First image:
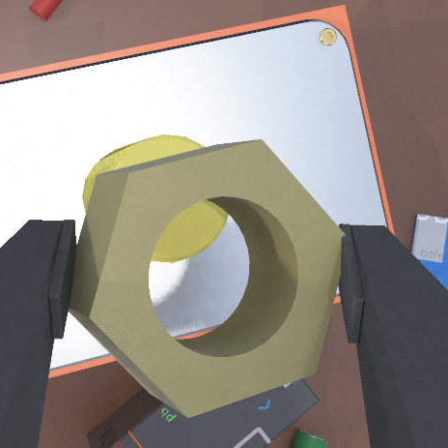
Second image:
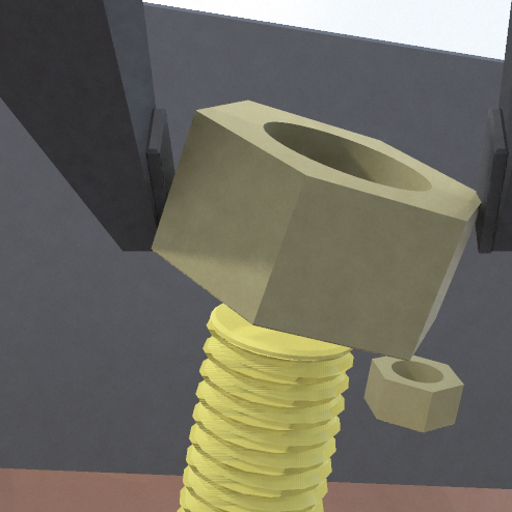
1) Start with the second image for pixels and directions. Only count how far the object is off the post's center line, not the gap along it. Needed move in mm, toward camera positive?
-11.8 mm
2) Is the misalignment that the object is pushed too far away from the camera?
No
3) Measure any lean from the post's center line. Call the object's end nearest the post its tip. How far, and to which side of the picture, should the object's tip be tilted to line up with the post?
9° to the right
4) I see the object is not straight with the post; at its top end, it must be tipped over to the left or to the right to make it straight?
It must be tipped to the left.
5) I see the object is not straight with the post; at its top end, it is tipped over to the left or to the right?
It is tipped to the right.
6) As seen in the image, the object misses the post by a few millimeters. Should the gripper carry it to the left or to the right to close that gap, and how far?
To the left, 1.3 mm
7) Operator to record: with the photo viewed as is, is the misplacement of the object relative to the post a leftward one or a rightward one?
Rightward
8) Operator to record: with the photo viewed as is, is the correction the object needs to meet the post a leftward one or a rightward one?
Leftward
